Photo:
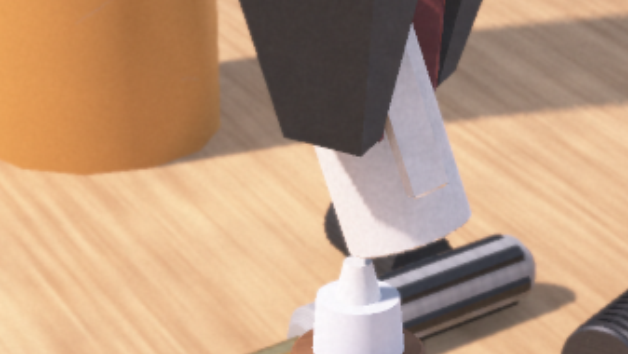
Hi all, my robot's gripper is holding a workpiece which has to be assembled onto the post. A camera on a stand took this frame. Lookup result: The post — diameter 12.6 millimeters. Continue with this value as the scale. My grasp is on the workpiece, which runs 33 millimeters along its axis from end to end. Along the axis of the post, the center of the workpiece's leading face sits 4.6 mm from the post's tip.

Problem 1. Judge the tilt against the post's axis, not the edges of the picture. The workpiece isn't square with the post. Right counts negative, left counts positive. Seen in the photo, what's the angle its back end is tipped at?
18°
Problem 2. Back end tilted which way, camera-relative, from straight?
Away from the camera.
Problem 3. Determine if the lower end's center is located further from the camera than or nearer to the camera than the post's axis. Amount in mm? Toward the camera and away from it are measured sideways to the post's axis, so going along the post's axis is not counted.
Nearer, 1 mm
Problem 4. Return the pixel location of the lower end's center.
(410, 233)
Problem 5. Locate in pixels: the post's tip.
(358, 261)
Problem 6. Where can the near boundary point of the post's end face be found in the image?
(357, 267)
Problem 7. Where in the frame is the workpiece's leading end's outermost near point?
(408, 251)
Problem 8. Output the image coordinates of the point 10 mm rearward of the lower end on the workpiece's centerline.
(388, 163)
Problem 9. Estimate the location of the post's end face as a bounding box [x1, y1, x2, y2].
[344, 255, 372, 267]
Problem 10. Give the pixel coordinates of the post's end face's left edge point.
(344, 261)
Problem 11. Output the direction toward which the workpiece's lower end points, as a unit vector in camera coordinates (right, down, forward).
[0.30, 0.91, 0.30]
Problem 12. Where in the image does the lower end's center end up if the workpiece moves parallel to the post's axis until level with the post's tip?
(410, 265)
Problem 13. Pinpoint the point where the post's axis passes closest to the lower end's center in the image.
(357, 229)
